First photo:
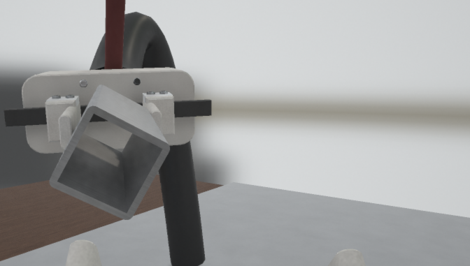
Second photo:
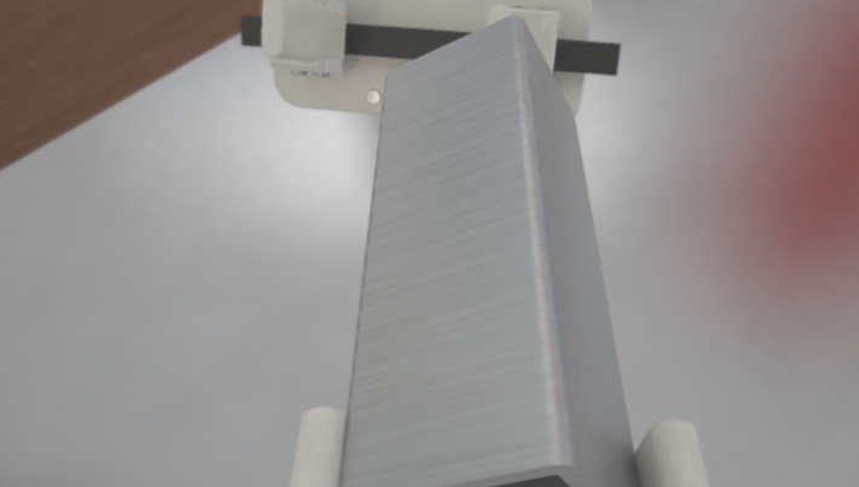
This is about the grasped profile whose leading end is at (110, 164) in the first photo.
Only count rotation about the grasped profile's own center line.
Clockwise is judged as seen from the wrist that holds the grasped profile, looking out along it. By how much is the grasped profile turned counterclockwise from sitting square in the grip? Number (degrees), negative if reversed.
31

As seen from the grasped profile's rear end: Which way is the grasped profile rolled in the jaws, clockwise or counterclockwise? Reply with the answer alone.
counterclockwise

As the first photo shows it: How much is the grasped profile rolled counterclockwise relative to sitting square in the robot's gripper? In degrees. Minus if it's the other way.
-31
